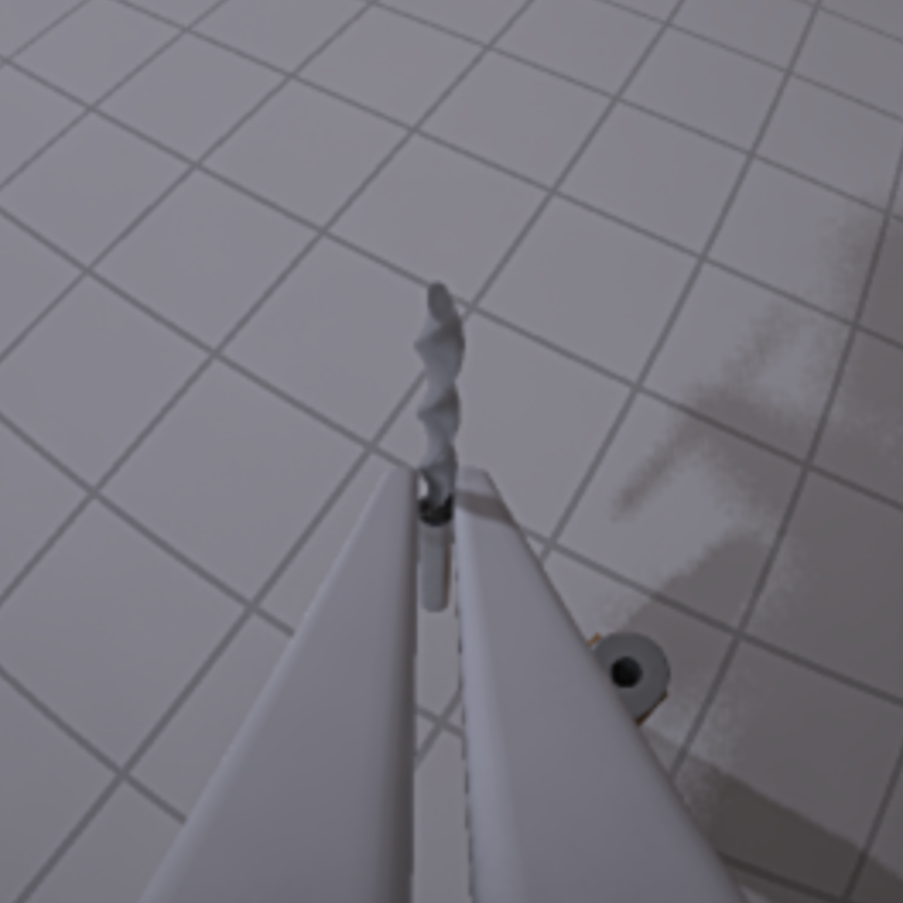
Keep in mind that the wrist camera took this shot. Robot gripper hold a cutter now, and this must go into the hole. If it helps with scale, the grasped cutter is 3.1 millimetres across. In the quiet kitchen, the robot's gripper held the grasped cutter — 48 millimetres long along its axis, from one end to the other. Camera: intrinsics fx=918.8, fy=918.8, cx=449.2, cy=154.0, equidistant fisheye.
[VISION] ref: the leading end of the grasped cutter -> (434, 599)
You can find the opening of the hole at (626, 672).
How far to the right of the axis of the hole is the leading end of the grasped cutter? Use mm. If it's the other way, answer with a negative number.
-19.4
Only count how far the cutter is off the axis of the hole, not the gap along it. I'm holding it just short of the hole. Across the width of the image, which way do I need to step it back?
To the right.
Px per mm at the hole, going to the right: 9.7
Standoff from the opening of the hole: 3.3 mm
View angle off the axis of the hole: 17°
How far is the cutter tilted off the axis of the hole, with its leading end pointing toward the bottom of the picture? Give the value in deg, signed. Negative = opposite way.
4
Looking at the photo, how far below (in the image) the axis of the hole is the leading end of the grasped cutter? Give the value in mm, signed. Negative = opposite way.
-7.5
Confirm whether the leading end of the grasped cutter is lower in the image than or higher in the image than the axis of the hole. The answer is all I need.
Higher
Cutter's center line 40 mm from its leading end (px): (438, 383)
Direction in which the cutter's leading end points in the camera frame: [-0.02, 0.74, 0.67]
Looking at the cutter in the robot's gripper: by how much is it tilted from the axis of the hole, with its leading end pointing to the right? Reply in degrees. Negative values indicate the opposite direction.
1
